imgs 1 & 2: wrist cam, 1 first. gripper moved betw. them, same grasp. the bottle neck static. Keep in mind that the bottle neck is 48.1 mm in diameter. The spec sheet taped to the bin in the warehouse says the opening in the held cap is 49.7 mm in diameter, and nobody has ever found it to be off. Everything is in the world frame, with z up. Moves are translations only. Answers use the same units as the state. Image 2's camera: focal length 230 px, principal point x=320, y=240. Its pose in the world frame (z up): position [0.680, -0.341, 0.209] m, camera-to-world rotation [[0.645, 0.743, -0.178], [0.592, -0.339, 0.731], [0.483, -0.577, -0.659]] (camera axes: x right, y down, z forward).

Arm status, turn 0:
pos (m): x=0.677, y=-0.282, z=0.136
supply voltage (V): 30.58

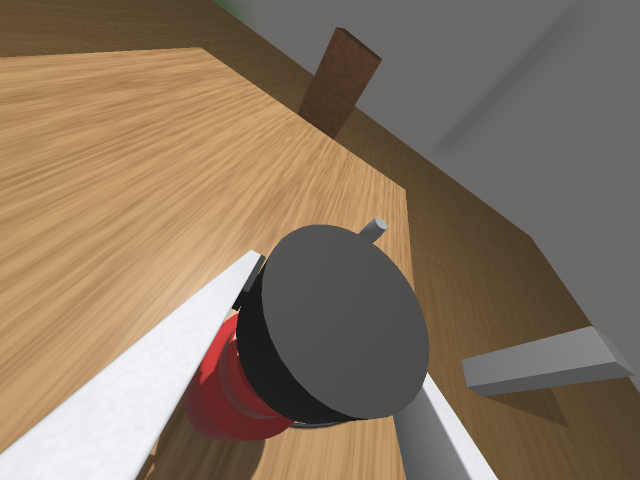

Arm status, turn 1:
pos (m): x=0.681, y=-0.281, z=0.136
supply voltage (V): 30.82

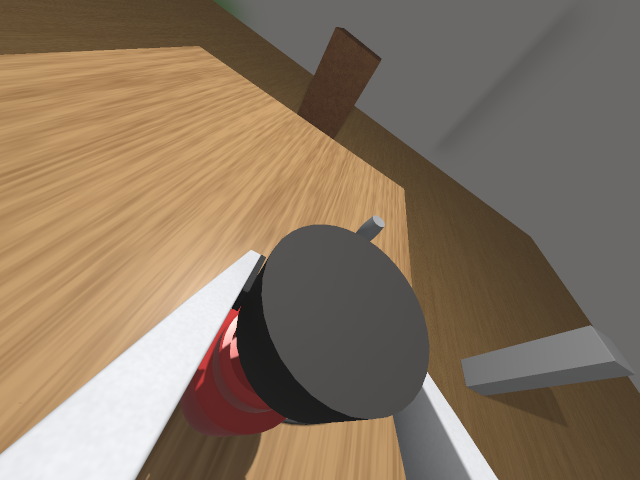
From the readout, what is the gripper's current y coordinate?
-0.281 m

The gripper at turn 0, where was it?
x=0.677, y=-0.282, z=0.136
